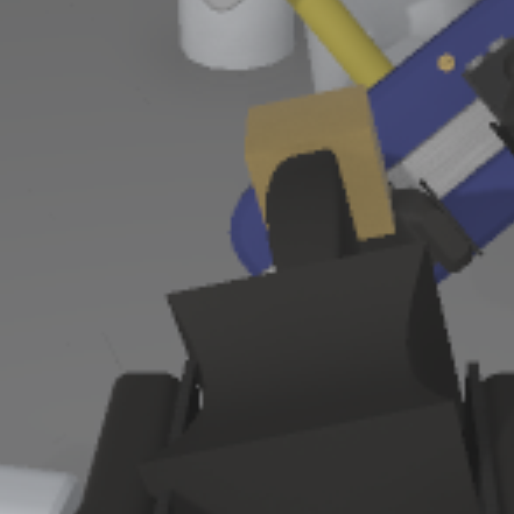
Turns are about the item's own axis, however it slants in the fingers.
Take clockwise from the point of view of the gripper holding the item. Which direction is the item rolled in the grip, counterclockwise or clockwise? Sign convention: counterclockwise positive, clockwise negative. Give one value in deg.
+13
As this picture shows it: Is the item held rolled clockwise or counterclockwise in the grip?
Counterclockwise
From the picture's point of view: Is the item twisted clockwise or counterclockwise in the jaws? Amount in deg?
13 deg counterclockwise
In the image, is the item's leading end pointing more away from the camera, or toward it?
Away
